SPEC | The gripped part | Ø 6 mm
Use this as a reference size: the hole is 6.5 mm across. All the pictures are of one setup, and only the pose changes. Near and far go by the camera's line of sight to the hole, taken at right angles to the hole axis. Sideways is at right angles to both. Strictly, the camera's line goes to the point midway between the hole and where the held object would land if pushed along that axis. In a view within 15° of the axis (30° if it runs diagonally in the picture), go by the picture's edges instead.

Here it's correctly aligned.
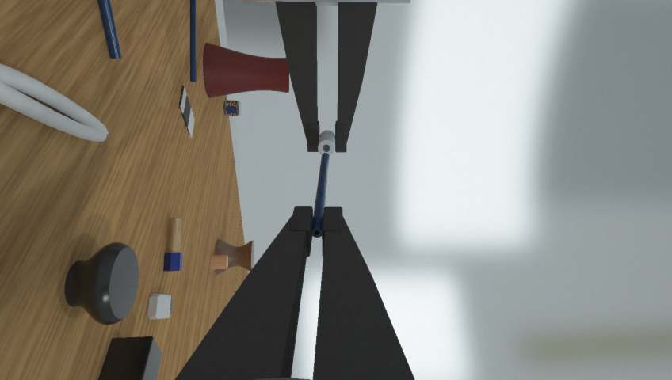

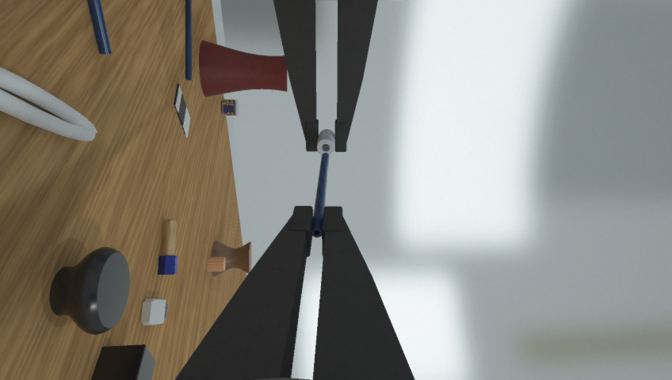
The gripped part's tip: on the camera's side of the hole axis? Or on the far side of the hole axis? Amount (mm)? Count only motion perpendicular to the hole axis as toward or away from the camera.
Far side, 3.4 mm
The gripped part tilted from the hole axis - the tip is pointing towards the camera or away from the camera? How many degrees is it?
0.0°
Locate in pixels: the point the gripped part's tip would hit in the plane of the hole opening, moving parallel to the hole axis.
[325, 151]
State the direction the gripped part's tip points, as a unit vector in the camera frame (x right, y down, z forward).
[0.01, -0.45, 0.89]

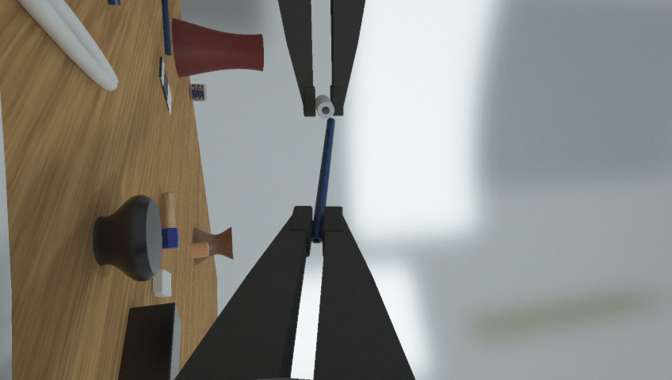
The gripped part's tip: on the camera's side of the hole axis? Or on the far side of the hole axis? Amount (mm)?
Camera's side, 1.1 mm
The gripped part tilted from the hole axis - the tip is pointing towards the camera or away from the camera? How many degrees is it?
Towards, 12.7°
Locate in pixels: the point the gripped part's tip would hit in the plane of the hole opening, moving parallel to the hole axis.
[325, 109]
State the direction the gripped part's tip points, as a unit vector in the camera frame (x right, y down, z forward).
[0.06, -0.70, 0.71]

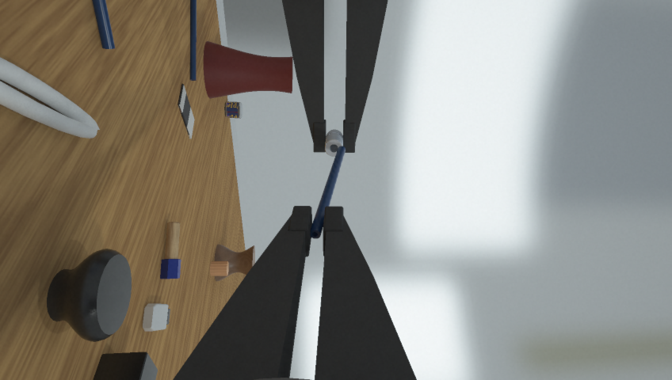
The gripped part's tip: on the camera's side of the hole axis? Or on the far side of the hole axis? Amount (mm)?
Camera's side, 0.2 mm
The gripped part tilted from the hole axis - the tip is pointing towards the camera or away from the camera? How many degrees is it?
Towards, 4.6°
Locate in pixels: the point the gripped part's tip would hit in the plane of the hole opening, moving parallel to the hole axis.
[341, 148]
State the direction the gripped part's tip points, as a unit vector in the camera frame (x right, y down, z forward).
[0.13, -0.50, 0.86]

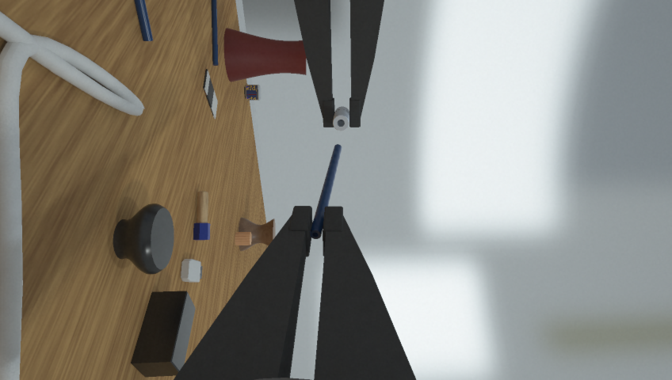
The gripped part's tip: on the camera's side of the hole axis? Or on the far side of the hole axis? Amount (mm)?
Far side, 4.7 mm
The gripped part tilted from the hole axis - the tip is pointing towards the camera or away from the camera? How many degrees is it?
Towards, 2.8°
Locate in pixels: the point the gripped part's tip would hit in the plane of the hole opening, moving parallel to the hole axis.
[340, 128]
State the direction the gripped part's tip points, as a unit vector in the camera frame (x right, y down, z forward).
[0.11, -0.51, 0.85]

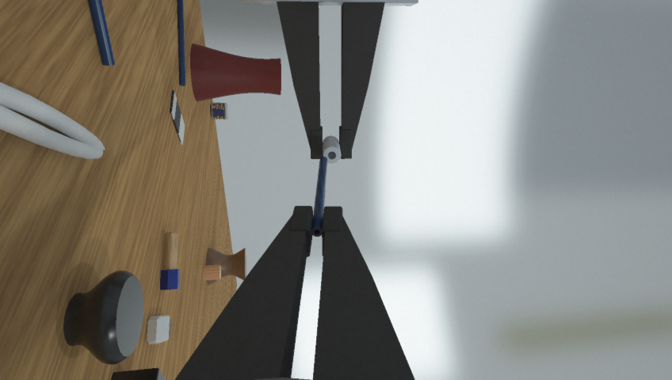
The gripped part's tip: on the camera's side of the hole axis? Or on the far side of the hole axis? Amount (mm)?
Far side, 2.2 mm
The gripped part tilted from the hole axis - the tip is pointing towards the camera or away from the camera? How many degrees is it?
Away, 2.2°
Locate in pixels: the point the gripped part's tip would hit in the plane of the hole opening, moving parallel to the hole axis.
[323, 158]
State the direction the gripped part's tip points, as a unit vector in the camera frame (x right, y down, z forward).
[-0.01, -0.42, 0.91]

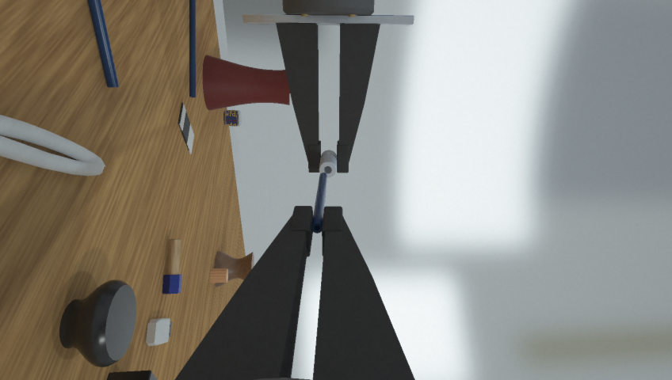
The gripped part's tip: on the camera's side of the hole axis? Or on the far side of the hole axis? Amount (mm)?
Far side, 2.6 mm
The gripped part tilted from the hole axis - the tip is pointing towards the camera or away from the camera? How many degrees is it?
Away, 9.9°
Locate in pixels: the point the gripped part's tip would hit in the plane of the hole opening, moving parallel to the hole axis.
[323, 172]
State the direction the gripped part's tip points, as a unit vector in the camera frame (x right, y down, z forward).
[-0.01, -0.29, 0.96]

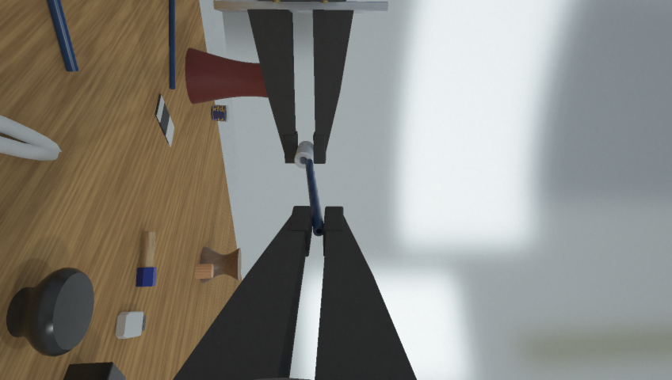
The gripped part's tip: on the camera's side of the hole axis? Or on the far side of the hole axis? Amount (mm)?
Camera's side, 1.8 mm
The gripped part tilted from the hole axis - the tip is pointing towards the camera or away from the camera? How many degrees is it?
Away, 4.6°
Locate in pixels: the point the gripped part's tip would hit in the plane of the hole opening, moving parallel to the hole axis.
[309, 159]
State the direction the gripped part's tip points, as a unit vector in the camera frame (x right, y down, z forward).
[-0.12, -0.40, 0.91]
